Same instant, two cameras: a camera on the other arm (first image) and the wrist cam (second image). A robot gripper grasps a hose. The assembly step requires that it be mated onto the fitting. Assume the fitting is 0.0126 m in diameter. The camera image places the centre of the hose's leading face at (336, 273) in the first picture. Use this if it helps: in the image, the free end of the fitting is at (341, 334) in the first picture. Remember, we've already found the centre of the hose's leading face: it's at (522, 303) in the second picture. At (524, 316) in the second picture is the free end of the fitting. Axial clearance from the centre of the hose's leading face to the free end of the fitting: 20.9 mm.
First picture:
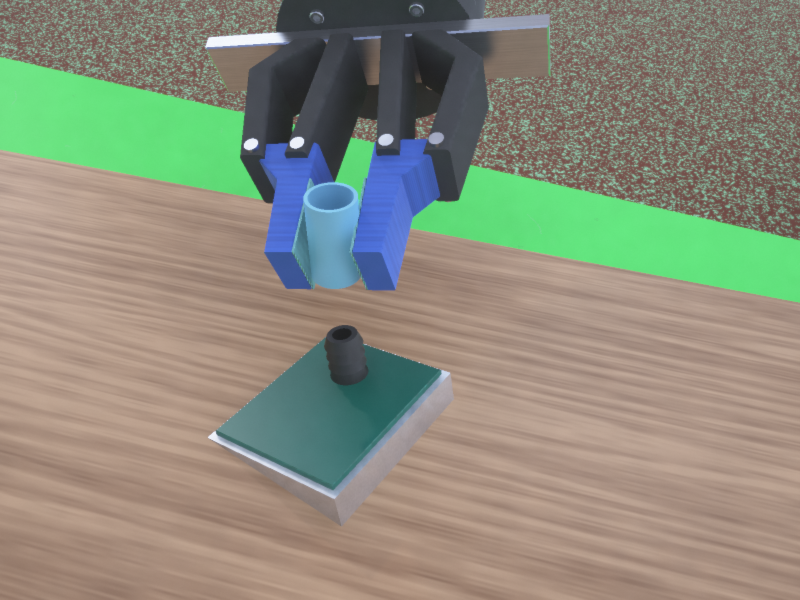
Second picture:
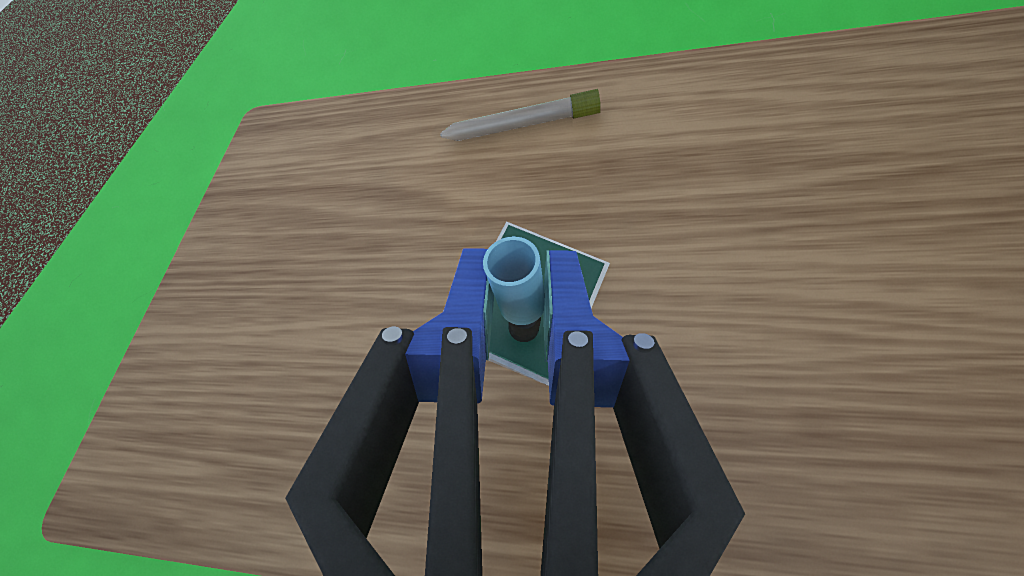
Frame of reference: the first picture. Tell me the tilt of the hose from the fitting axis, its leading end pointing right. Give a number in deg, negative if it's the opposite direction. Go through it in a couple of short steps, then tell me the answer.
Leading end at (336, 273)
20 mm back along its center line: (332, 218)
If it were straight, that would be at (325, 214)
The difference has a component of 5.8 px right
At about 3.51 px/mm, that's 5.8 / 3.51 = 1.7 mm
Its tail end leans asin(1.7 / 20) = 5° that way, so its leading end points left
So: -5
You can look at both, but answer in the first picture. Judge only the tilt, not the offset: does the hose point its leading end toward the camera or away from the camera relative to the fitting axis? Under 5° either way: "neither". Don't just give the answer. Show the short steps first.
Leading end at (336, 273)
20 mm back along its center line: (332, 218)
If it were straight, that would be at (325, 214)
The difference has a component of 4.5 px toward the camera
At about 1.55 px/mm, that's 4.5 / 1.55 = 2.9 mm
Its tail end leans asin(2.9 / 20) = 8° that way, so its leading end points away from the camera
So: away
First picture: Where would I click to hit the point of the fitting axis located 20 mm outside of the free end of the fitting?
(331, 280)
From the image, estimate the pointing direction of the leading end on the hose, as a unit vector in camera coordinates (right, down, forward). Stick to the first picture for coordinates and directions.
[0.01, 0.76, 0.65]
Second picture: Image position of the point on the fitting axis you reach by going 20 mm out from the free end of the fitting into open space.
(526, 298)
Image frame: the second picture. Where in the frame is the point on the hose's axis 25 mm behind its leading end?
(512, 264)
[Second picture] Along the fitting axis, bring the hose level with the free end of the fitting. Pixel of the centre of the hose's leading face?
(521, 321)
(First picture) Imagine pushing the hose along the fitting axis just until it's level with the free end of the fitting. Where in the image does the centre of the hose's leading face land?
(347, 329)
